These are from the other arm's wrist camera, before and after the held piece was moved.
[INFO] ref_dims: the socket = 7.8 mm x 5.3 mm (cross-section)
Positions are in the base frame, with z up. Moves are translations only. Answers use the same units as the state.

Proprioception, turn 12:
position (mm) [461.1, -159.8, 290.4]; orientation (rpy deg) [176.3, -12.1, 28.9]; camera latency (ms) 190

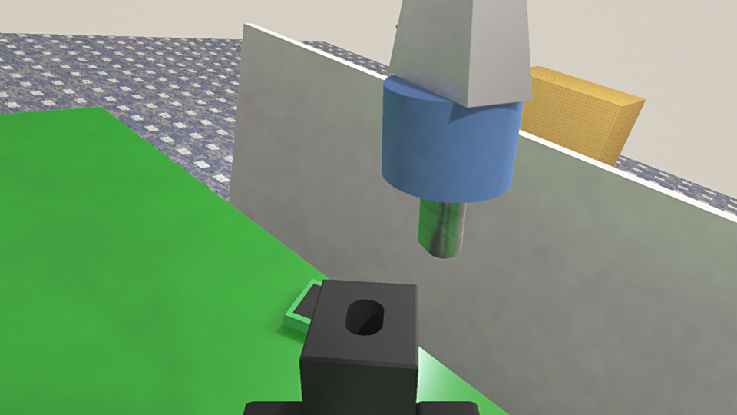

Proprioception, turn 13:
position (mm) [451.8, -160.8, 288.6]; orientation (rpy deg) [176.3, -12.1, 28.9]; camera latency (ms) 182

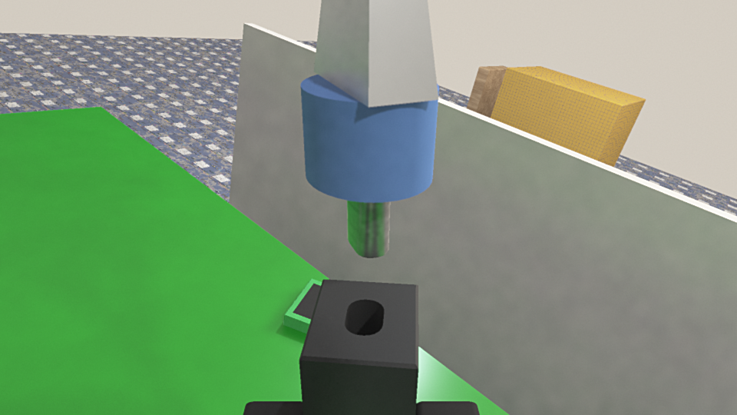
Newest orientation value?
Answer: [176.3, -12.1, 28.9]
